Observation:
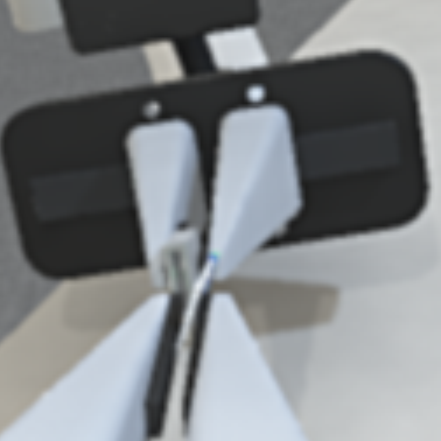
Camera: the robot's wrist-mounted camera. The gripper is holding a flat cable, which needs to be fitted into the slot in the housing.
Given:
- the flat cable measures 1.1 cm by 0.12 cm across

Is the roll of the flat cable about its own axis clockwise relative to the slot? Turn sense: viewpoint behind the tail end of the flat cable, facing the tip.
yes

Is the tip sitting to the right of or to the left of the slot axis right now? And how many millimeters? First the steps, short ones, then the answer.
Tip at (207, 280), slot at (180, 281)
Gap along the axis ≈ 7.3 mm
Pushed straight in, it lands at (209, 274)
Its miss has a component of 29.5 px to the right
Scale that way ≈ 5.2 px/mm
Offset = 29.5 / 5.2 = 5.7 mm
Answer: right, 5.7 mm

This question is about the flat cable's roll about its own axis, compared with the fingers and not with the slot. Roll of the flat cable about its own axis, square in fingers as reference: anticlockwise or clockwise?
clockwise
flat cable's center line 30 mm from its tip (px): (192, 310)
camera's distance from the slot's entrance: 19.5 cm
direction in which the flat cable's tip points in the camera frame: [0.01, -0.11, 0.99]
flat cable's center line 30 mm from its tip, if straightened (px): (192, 310)
